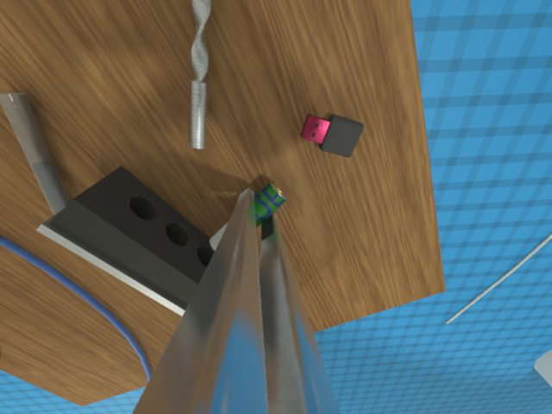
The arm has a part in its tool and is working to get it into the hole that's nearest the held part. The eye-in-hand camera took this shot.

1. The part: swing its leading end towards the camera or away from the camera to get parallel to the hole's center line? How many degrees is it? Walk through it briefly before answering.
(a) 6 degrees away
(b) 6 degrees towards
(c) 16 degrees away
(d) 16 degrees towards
If it were straight, the part would be seen about 58° from end-on
It's seen about 64° from end-on
Its tail end leans 64 - 58 = 6° away from the camera, so its leading end points towards the camera
Answer: a

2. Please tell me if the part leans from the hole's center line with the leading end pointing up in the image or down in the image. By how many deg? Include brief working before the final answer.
Leading end at x=218, y=247
50 mm back along its center line: x=278, y=191
If it were straight, that would be at x=284, y=200
The difference has a component of 11.2 px up in the image
At about 1.79 px/mm, that's 11.2 / 1.79 = 6.3 mm
Its tail end leans asin(6.3 / 50) = 7° that way, so its leading end points down in the image
Answer: Down, 7 degrees
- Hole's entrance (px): x=207, y=256
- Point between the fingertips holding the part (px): x=258, y=204
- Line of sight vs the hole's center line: 55 degrees
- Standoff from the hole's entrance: 9.0 mm
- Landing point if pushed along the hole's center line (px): x=208, y=254
